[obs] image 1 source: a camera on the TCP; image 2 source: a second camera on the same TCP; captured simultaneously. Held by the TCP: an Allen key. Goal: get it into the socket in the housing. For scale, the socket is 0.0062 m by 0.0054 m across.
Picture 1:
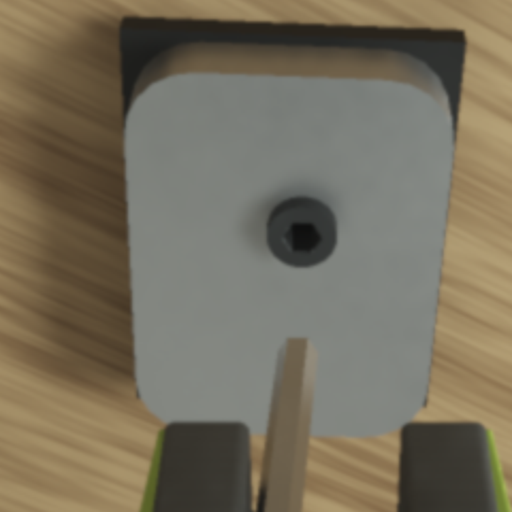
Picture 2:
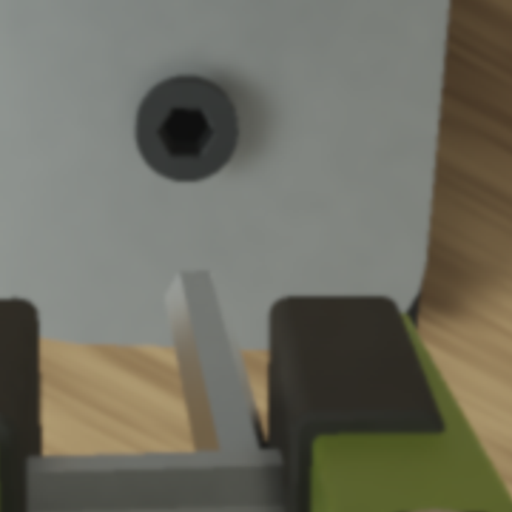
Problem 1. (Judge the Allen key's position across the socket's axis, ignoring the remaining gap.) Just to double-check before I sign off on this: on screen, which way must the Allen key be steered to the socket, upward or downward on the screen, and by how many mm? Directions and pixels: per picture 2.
Upward, 6 mm
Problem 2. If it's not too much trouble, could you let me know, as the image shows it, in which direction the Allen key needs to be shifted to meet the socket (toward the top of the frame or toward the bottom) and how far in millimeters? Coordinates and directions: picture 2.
Toward the top of the frame, 6 mm
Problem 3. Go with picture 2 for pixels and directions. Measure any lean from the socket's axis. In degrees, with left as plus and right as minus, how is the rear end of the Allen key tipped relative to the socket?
-3°
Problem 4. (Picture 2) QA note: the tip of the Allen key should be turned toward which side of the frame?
Right
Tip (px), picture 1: (298, 350)
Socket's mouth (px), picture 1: (301, 238)
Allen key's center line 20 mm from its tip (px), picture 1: (286, 443)
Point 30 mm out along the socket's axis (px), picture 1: (299, 345)
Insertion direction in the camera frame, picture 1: [0.00, -0.59, 0.81]
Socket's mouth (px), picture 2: (186, 132)
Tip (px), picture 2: (194, 294)
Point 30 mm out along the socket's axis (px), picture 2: (192, 207)
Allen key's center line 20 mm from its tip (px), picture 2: (212, 371)
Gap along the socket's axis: 39 mm
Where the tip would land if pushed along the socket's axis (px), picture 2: (186, 182)
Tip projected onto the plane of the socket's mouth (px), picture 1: (301, 207)
